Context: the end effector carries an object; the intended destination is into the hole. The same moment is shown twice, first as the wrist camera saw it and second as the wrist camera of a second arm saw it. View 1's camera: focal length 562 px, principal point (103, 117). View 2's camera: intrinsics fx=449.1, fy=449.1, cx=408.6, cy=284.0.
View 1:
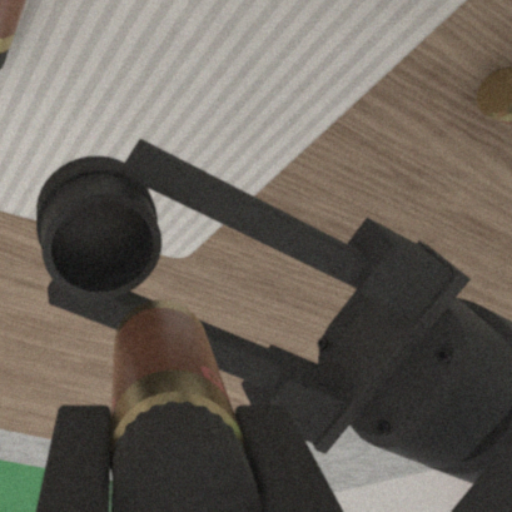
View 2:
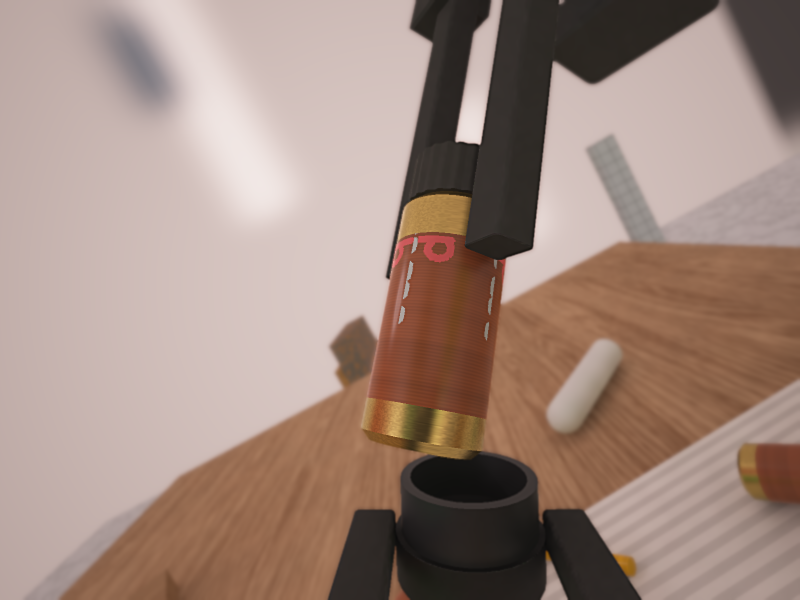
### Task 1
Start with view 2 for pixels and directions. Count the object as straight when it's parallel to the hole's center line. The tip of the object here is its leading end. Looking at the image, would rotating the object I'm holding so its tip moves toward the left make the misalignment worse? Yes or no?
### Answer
Yes
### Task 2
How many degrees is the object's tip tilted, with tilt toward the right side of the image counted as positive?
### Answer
-10°
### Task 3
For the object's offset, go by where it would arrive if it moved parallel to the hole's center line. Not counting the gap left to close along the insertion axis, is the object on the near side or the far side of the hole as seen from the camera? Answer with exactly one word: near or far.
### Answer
near
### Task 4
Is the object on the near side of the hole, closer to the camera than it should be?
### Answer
Yes
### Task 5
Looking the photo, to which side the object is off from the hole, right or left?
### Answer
Left
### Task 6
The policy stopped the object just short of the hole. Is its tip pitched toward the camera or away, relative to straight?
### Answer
Its tip is pitched toward the camera.
